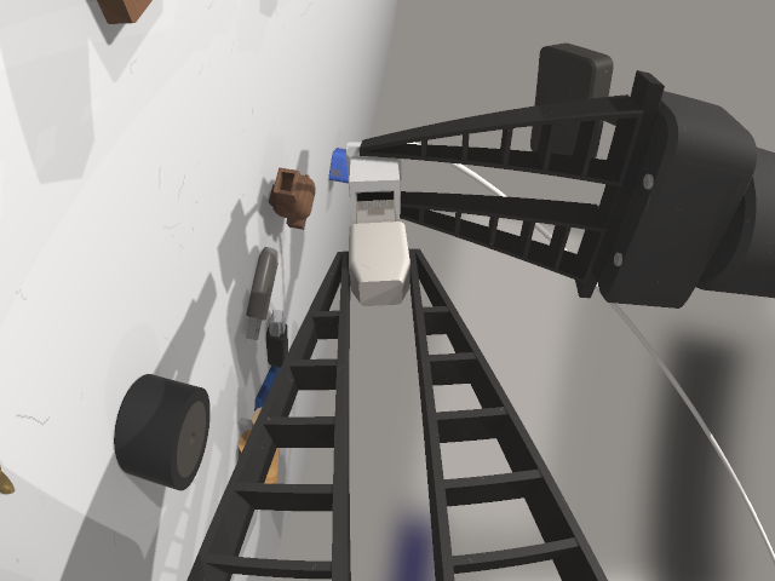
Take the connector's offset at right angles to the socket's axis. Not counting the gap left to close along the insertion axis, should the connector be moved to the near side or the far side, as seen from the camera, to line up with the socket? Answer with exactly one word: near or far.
far

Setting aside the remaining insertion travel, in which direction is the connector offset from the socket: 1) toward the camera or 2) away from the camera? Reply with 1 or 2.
1

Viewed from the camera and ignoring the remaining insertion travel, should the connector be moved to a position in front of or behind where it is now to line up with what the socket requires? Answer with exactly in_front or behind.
behind
